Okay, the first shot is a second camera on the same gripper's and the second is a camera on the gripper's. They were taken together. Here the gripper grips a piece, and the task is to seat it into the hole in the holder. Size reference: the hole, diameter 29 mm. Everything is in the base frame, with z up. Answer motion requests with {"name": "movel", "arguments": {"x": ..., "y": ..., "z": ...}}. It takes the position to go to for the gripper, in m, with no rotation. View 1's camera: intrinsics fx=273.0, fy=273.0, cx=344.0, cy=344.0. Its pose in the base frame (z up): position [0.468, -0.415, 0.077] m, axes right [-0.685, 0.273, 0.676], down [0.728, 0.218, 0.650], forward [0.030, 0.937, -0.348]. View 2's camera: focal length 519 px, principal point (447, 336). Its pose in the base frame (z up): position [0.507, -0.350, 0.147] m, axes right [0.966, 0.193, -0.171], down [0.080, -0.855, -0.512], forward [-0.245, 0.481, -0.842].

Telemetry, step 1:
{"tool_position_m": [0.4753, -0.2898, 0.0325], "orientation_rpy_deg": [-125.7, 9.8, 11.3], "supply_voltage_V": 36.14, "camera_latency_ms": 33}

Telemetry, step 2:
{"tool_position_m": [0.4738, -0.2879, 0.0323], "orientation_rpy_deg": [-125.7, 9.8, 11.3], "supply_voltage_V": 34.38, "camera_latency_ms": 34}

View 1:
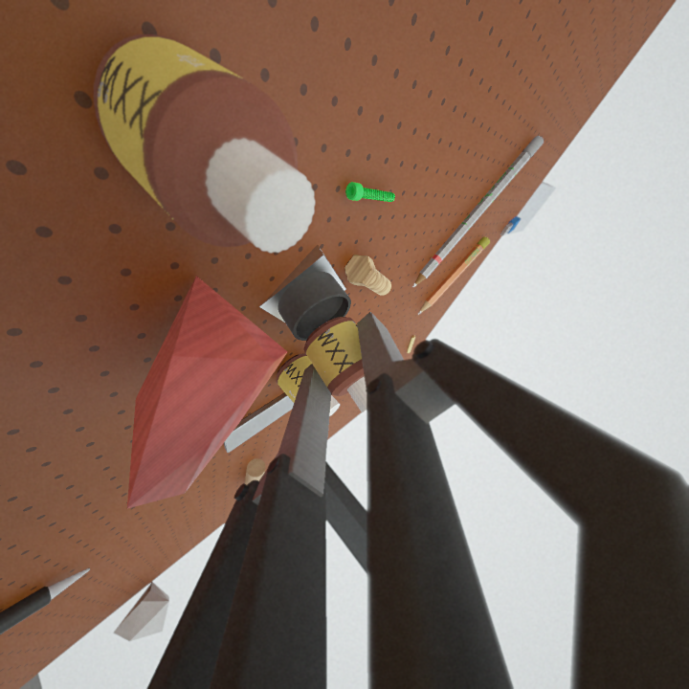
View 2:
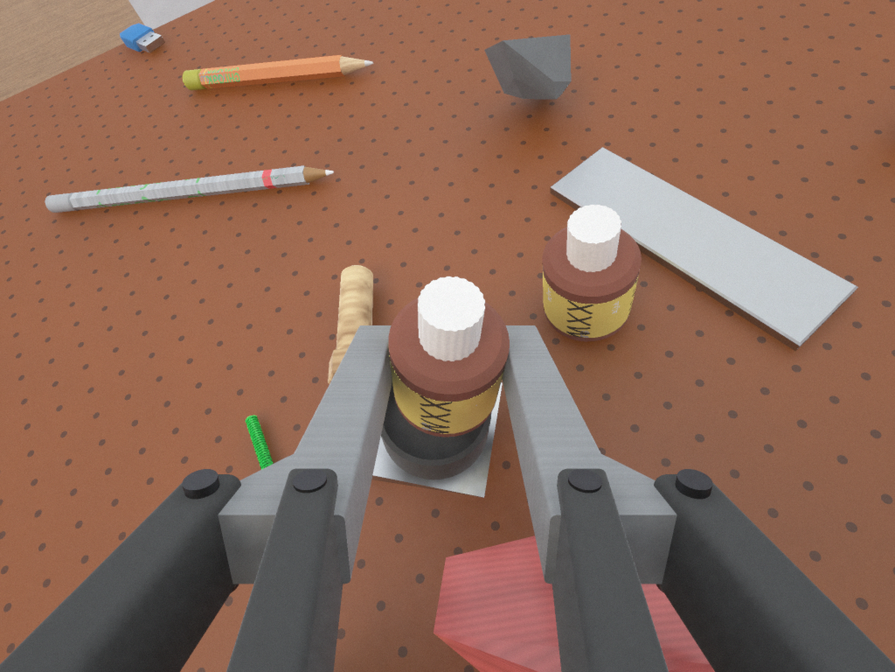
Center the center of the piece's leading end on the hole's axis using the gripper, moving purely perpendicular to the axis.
{"name": "movel", "arguments": {"x": 0.4711, "y": -0.2911, "z": 0.0328}}

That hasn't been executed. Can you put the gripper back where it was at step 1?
{"name": "movel", "arguments": {"x": 0.4753, "y": -0.2898, "z": 0.0325}}

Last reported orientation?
[-125.7, 9.8, 11.3]
